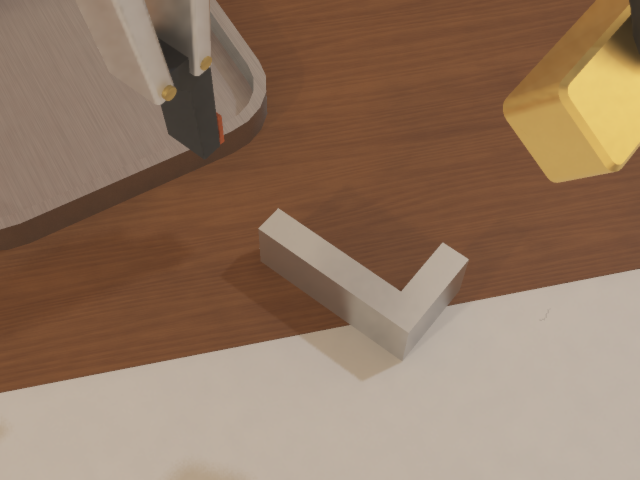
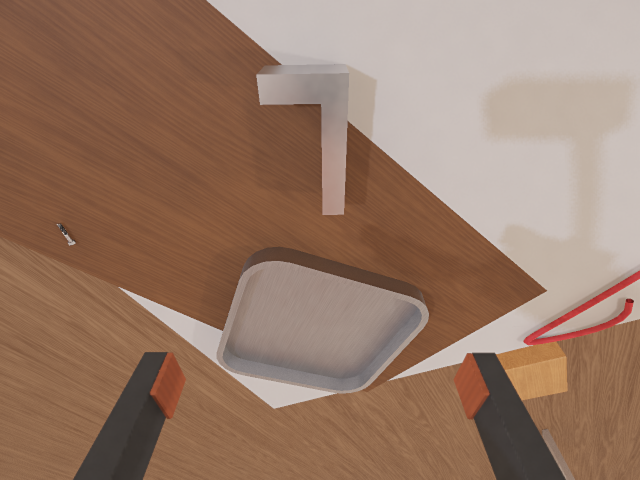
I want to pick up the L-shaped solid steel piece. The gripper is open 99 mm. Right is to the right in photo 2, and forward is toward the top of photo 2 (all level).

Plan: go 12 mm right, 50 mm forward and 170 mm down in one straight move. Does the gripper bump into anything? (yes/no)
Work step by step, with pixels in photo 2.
Path of the gripper's tip: (319, 366) to (336, 98)
Height above the table: 147 mm to -22 mm
After 155 mm, a finger hits the table at (412, 129).
Answer: yes
